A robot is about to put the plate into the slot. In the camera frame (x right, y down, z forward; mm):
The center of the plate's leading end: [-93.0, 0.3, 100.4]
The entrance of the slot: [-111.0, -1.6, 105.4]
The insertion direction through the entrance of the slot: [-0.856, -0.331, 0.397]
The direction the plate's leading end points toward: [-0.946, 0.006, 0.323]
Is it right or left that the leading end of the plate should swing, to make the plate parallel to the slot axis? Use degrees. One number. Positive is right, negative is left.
16.2
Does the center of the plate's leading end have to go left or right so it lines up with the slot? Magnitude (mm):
5.0 mm left
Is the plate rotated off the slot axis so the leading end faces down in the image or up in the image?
down
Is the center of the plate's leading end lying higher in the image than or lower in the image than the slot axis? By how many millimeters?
1.8 mm higher
